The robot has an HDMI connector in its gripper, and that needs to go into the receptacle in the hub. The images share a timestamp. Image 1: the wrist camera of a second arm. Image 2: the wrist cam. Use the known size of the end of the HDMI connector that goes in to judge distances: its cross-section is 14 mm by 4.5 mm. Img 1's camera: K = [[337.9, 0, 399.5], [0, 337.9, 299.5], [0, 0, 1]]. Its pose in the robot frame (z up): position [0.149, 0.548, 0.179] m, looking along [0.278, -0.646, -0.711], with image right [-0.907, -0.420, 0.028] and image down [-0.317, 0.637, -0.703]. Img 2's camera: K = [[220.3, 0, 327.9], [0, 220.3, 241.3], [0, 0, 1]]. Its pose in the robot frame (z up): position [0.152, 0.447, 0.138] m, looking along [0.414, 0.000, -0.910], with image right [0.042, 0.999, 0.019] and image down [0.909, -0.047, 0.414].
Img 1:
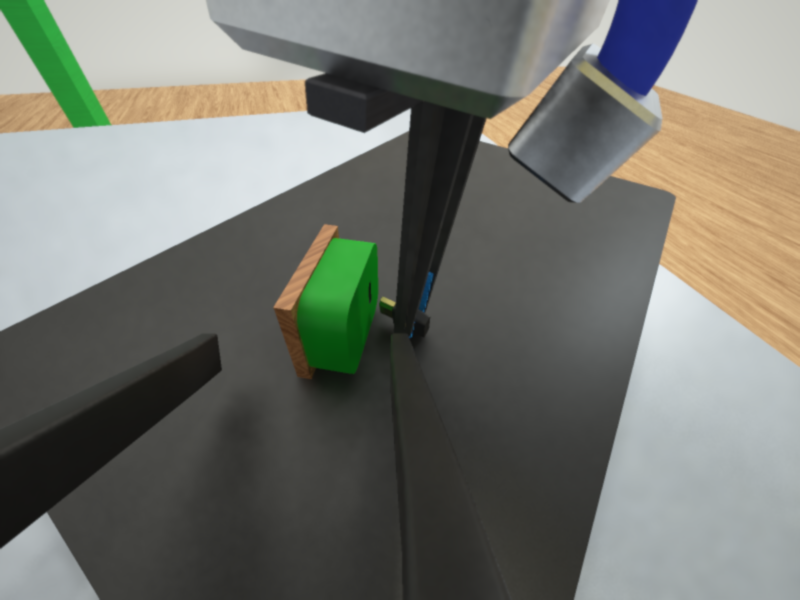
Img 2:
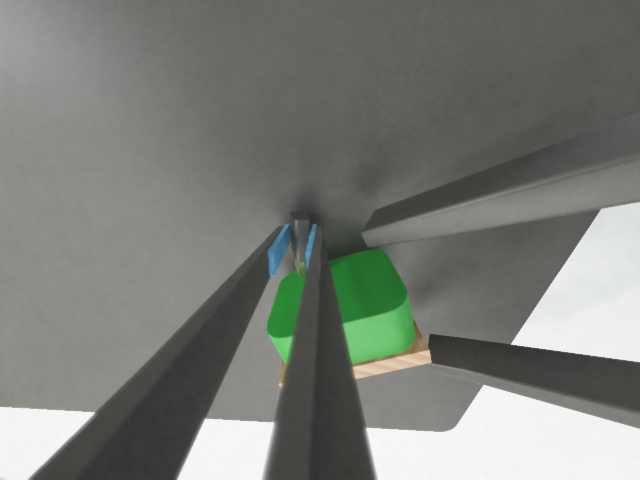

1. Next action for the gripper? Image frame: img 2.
Swing the HDMI connector's tail end 18 degrees left, pivoting on its tip. Roll it 16 degrees clockwise, as seen from its tail end. Shift the HDMI connector 1.0 mm right and 14.4 mm toward the camera. Then push it straight in.

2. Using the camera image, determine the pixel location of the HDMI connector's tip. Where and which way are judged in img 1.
[381, 305]

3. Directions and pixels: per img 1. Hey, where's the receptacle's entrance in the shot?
[369, 293]

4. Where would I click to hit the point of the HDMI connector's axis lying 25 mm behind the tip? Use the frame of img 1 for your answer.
[421, 324]

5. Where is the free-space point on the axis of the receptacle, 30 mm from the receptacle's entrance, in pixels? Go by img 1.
[426, 301]

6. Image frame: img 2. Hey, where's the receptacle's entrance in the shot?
[312, 292]

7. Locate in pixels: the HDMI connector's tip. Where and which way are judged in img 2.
[301, 270]

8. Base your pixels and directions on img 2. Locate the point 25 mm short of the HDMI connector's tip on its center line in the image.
[299, 222]

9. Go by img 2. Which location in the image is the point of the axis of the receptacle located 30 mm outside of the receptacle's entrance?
[288, 234]

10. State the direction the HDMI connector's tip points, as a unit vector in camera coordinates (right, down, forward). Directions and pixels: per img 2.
[-0.01, 0.94, 0.34]

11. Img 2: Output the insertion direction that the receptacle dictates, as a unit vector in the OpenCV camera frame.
[0.30, 0.87, 0.40]

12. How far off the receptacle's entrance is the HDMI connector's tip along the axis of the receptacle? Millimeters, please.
4.9 mm

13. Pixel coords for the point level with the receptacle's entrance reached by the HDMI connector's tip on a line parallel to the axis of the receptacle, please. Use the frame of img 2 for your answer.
[304, 278]

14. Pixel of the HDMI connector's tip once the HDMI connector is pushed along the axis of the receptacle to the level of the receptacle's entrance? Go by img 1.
[372, 304]

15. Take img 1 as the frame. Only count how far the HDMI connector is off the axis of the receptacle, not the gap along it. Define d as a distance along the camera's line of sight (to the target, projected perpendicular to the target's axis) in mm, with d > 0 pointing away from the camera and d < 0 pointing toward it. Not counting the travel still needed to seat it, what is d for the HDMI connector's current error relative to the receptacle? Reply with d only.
13.2

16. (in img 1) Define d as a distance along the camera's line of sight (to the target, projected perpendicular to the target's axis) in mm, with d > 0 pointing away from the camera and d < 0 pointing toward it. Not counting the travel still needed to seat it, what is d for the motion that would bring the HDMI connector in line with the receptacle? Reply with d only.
-13.2
